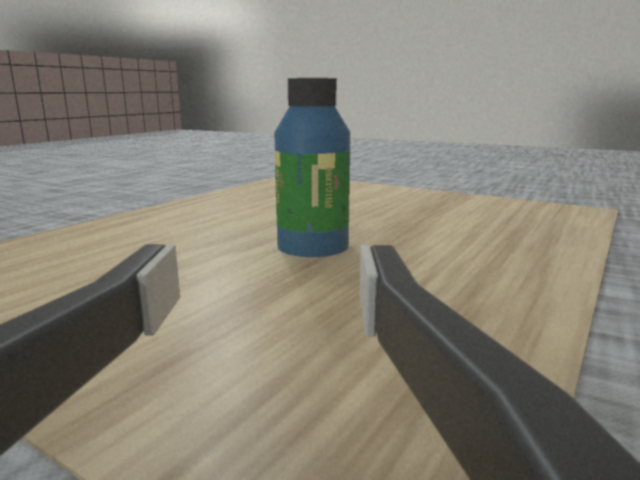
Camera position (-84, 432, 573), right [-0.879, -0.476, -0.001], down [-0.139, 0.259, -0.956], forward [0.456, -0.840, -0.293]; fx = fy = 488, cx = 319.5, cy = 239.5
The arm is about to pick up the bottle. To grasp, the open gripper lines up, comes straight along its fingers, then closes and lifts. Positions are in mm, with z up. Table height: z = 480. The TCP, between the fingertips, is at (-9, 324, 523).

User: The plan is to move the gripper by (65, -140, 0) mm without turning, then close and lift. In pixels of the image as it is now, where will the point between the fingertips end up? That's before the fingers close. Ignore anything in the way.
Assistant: (311, 178)

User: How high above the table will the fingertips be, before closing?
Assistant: 43 mm

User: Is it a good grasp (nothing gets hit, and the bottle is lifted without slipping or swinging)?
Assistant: Yes
